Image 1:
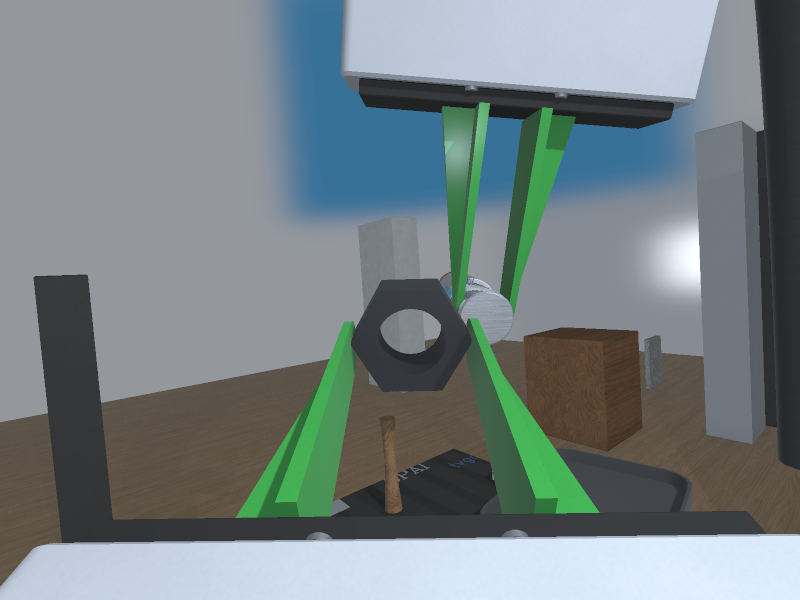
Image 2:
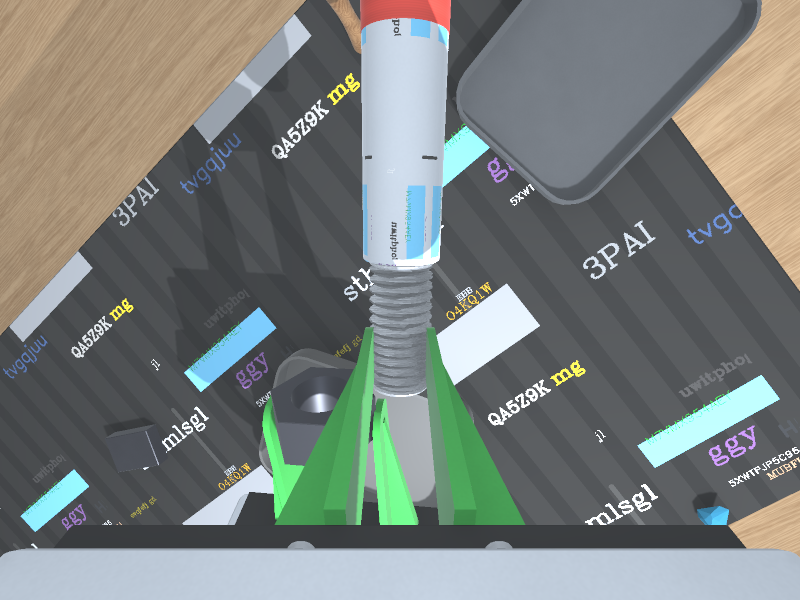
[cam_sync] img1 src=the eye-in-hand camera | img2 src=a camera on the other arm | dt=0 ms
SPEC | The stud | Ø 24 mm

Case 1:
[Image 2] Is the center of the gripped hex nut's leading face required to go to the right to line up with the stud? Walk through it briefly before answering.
Leading end at x=321, y=393, stud at x=399, y=383
Gap along the axis ≈ 7.0 mm
Pushed straight on, it lands at x=321, y=377
Its miss has a component of 78.0 px to the left
Scale that way ≈ 2.51 px/mm
Offset = 78.0 / 2.51 = 31.1 mm
Answer: Yes

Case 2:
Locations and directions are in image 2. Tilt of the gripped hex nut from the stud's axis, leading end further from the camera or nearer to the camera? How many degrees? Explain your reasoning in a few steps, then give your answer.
Leading end at x=321, y=393
10 mm back along its center line: x=324, y=412
If it were straight, that would be at x=322, y=414
The difference has a component of 1.6 px further from the camera
At about 1.29 px/mm, that's 1.6 / 1.29 = 1.2 mm
Its rear end leans asin(1.2 / 10) = 7° that way, so its leading end points nearer to the camera
Answer: Nearer, 7°

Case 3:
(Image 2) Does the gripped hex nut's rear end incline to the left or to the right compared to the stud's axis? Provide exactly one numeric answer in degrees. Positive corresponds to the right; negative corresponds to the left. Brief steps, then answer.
Leading end at x=321, y=393
10 mm back along its center line: x=324, y=412
If it were straight, that would be at x=322, y=414
The difference has a component of 1.0 px to the right
At about 2.42 px/mm, that's 1.0 / 2.42 = 0.4 mm
Its rear end leans asin(0.4 / 10) = 2° that way, so its leading end points to the left
Answer: 2

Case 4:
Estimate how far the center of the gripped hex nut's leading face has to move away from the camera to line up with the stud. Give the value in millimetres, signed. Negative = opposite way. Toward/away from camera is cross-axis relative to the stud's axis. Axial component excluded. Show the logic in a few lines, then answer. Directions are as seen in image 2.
Image 2: leading end at x=321, y=393, stud at x=399, y=383
Image 1: leading end at x=410, y=325, stud at x=486, y=318
Let g be the gap along the axis, d the offset away from image 2's camera, and s the offset to the right in image 2
s ≈ -31.1 mm
In image 2 it looks 4.3 mm out along the axis: 0.89 g - 0.45 d - 0.05 s = 4.3
In image 1 it looks 22.9 mm across the axis (down is positive): 0.85 d - 0.53 s = 22.9
Solving: g = 6.9 mm, d = 7.5 mm
Answer: -7.5
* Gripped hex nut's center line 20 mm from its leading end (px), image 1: x=411, y=342
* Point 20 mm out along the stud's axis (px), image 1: x=495, y=327
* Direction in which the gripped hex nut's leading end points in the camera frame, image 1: [0.02, -0.24, 0.97]
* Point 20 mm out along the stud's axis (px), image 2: x=398, y=428
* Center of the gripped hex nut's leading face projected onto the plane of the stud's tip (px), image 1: x=410, y=322
